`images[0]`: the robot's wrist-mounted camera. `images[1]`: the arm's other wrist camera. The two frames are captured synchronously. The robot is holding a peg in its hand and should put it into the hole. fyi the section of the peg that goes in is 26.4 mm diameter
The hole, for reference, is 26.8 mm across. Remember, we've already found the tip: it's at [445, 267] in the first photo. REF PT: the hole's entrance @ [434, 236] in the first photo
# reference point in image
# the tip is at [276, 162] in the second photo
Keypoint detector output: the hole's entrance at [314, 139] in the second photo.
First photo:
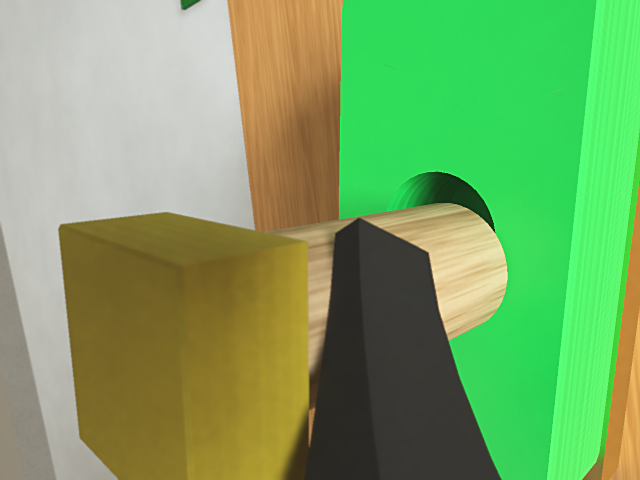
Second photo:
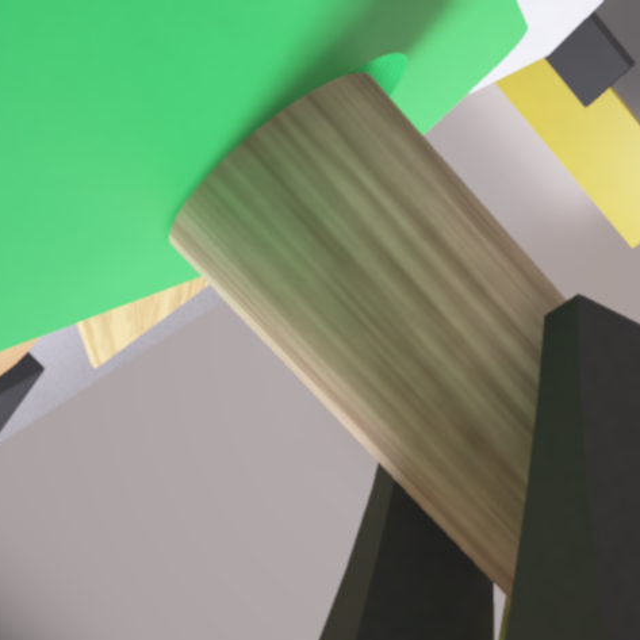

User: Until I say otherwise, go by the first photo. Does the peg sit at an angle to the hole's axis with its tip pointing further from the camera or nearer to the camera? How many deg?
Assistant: nearer, 0.6°

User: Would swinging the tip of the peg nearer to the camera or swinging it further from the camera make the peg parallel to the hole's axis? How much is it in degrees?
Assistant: further, 0.6°

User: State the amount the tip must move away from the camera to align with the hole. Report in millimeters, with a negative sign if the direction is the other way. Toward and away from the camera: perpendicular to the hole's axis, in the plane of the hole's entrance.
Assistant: 0.7

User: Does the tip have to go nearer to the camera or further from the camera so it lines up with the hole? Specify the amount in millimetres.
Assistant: further, 0.7 mm
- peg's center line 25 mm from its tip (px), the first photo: [365, 293]
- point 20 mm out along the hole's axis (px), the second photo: [436, 277]
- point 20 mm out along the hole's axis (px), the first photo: [373, 251]
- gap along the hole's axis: 0.3 mm
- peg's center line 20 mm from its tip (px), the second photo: [408, 307]
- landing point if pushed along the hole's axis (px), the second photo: [274, 160]
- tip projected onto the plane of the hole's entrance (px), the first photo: [446, 266]
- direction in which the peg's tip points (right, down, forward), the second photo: [-0.66, -0.74, -0.13]

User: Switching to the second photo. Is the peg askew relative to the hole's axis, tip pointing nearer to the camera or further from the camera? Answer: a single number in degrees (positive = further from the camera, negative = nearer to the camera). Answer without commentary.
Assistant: 0.5

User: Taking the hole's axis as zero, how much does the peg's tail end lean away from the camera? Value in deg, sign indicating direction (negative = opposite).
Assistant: -0.5
